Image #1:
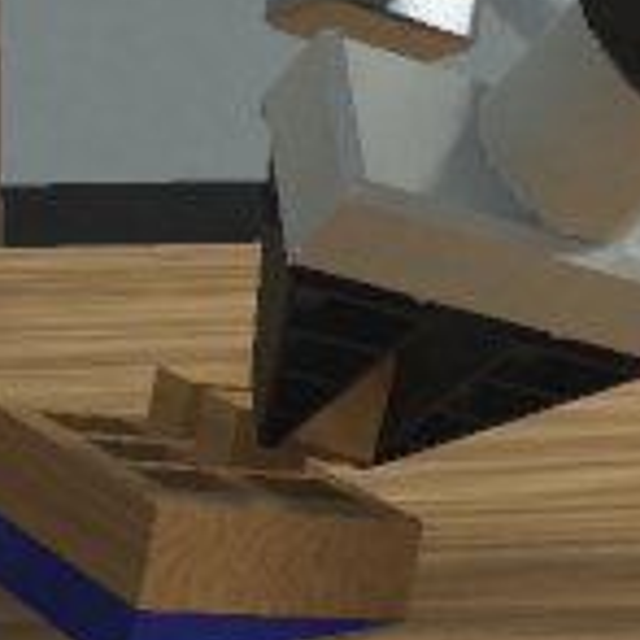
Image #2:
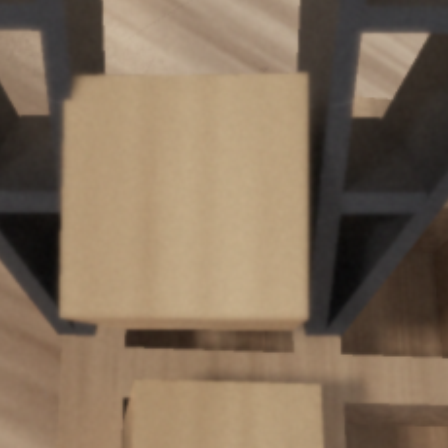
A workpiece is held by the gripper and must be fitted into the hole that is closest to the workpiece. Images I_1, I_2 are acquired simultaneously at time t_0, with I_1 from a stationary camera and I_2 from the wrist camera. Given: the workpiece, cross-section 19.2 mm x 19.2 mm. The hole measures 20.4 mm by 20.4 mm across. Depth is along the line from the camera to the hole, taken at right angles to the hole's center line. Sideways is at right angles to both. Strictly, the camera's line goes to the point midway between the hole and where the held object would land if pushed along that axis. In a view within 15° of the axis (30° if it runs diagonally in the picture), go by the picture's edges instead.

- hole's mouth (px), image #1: (299, 487)
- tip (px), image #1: (312, 451)
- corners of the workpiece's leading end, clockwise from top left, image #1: (254, 440), (297, 440), (371, 463), (327, 462)
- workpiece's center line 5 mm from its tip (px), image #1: (318, 429)
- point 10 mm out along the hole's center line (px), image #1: (308, 443)
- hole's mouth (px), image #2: (210, 269)
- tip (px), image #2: (208, 245)
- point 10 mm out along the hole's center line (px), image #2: (223, 240)
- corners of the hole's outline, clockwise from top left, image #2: (129, 188), (288, 198), (294, 353), (124, 347)
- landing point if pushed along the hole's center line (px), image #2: (198, 269)
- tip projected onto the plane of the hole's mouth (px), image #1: (305, 488)

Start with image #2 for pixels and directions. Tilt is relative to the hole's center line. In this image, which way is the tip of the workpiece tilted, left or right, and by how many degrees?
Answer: Right, 6 degrees

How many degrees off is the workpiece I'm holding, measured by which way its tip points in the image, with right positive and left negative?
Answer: 6°

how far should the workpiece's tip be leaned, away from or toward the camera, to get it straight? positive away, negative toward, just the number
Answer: -17°

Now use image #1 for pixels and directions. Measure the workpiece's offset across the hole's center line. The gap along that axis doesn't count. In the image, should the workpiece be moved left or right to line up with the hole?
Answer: Left

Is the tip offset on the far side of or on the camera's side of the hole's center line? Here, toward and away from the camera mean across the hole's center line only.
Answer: far side

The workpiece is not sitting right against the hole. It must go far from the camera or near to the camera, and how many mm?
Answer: Near to the camera, by 1 mm.

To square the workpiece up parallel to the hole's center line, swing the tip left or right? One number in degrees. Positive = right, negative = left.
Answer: 4

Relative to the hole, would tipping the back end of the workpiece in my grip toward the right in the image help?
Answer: No
